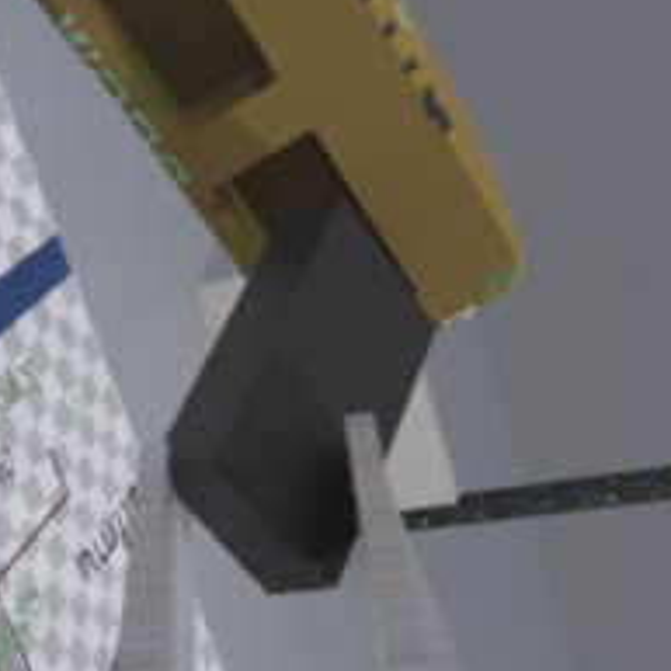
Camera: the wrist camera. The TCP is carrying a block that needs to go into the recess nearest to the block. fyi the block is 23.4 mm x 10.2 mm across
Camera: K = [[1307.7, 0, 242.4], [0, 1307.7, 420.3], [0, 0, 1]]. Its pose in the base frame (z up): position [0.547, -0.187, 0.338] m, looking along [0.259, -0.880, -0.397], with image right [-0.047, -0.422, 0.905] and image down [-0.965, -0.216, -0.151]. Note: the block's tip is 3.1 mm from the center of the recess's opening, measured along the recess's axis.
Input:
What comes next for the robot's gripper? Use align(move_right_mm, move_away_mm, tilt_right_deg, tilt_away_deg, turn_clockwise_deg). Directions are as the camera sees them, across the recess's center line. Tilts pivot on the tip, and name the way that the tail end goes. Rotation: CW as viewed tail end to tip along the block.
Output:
align(-5.1, -3.2, 25, -11, 2)

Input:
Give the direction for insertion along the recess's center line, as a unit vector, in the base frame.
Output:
[0.77, -0.58, -0.26]

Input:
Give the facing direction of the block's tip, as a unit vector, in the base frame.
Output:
[0.84, -0.51, 0.20]

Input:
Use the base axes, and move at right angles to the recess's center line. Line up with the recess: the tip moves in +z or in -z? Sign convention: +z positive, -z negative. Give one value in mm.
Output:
-4

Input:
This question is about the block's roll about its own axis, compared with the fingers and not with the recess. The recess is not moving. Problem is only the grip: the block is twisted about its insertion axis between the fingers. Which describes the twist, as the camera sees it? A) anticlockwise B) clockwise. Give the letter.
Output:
A

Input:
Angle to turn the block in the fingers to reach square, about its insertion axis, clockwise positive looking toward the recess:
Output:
+29°

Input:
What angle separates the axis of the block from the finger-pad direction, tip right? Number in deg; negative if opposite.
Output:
+24

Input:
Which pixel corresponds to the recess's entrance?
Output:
[318, 242]

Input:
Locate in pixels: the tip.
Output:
[362, 268]

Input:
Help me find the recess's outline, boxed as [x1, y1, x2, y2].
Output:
[211, 128, 419, 345]

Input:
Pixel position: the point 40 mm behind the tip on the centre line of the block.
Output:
[256, 502]

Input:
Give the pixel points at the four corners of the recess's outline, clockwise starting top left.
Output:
[211, 189], [312, 128], [419, 293], [323, 345]

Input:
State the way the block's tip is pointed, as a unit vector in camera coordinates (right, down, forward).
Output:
[0.35, -0.73, 0.59]

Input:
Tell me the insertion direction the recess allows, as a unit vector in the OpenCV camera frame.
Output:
[-0.02, -0.58, 0.81]

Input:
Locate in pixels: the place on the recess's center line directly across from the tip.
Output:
[319, 254]

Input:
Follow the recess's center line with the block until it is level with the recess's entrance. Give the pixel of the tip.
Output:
[359, 257]

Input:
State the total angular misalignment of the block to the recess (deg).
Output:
27°
